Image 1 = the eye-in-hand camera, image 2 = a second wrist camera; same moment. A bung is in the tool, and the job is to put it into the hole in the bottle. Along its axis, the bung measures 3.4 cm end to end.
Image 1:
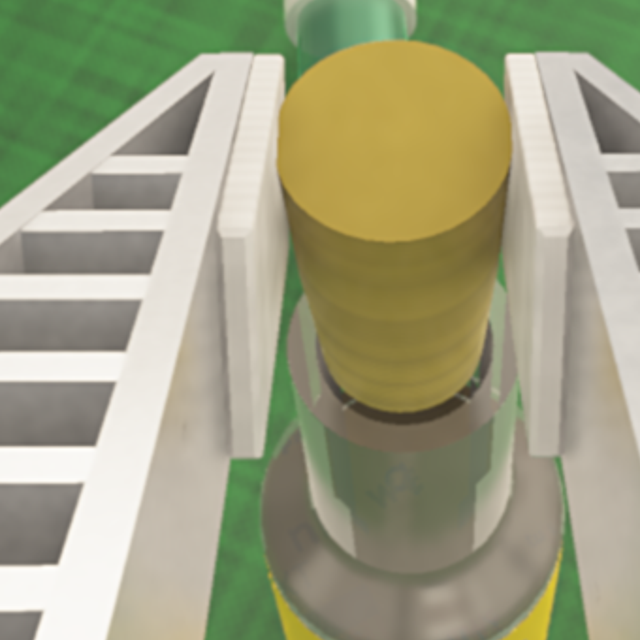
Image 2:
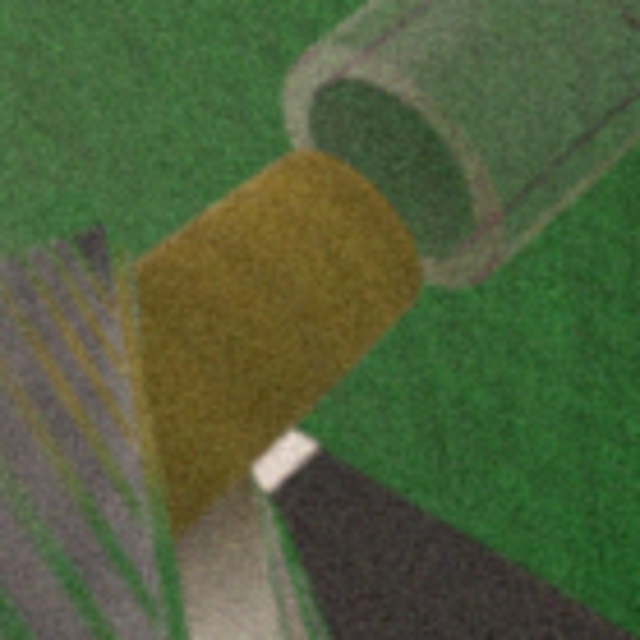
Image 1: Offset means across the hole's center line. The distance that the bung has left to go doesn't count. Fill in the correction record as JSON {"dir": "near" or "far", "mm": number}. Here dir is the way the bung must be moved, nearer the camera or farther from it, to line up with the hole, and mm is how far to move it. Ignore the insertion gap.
{"dir": "far", "mm": 4}

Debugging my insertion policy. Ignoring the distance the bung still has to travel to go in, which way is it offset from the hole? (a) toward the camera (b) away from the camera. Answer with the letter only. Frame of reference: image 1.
a

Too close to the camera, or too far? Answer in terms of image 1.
Too close.
